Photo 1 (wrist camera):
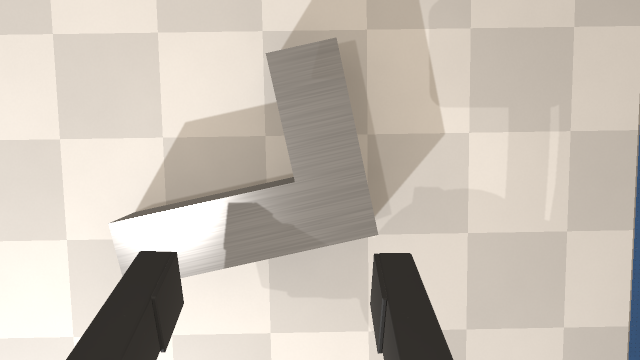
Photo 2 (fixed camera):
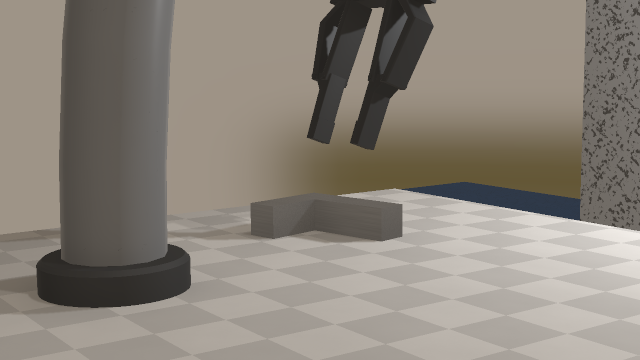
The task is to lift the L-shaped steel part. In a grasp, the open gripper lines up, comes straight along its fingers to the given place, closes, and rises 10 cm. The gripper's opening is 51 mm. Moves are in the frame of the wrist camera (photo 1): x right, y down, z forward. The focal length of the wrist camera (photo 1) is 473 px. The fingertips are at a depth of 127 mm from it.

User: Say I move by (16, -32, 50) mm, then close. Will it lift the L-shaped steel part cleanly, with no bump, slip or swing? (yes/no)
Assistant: no
